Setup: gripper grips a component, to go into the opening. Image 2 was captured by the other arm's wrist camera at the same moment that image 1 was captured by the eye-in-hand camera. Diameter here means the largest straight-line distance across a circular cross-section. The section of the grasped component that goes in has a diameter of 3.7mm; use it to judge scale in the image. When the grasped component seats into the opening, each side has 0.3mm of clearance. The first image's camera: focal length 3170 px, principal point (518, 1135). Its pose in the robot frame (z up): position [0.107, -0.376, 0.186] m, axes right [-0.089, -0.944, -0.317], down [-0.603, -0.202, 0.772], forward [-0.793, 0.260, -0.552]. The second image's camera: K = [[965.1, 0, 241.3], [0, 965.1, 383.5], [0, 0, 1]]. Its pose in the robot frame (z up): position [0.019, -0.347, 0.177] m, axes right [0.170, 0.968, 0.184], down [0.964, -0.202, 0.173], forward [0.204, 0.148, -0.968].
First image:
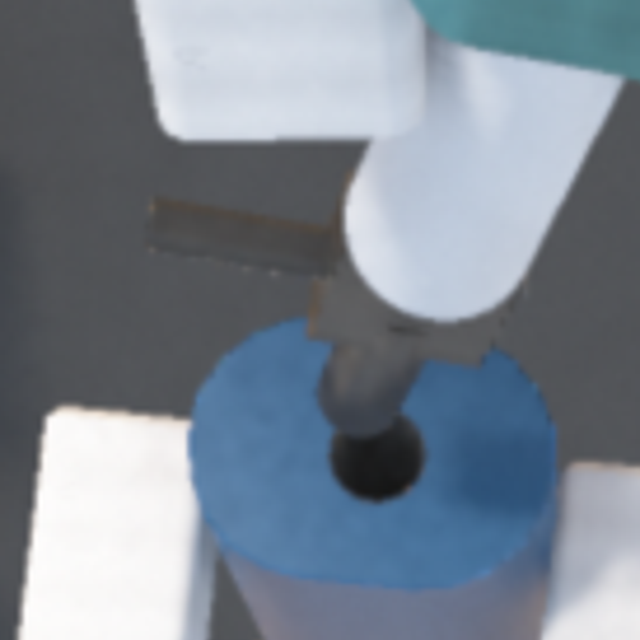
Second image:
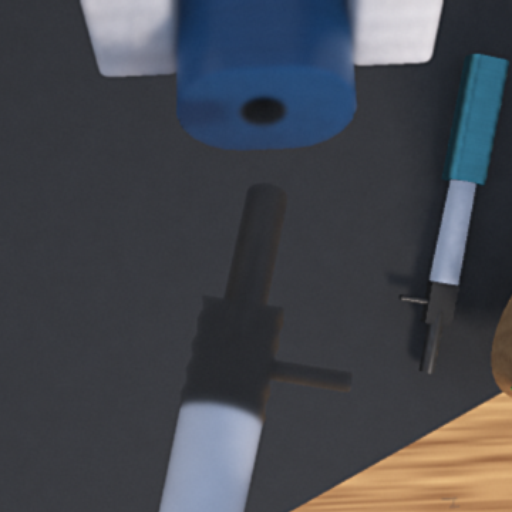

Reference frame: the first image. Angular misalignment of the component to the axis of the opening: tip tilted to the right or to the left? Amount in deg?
left, 11.6°
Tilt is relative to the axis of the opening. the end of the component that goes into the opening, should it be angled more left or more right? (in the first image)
right
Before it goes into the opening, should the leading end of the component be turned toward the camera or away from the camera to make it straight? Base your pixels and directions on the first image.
toward
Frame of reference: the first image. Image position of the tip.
(358, 395)
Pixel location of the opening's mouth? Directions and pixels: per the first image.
(377, 454)
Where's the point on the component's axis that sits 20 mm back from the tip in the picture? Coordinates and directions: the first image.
(433, 239)
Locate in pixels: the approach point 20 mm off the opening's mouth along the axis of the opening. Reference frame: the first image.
(341, 314)
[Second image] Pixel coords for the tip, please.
(267, 194)
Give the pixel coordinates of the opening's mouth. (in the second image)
(263, 111)
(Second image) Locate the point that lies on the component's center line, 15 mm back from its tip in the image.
(236, 346)
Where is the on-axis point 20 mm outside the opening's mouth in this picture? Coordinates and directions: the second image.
(269, 305)
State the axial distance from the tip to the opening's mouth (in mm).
8.9 mm
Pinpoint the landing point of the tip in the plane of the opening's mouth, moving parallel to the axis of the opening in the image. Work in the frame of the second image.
(265, 111)
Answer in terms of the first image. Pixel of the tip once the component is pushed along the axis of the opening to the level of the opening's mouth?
(373, 453)
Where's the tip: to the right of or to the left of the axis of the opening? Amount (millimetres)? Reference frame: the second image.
right, 0.2 mm
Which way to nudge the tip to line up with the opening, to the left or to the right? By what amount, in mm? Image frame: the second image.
left, 0.2 mm
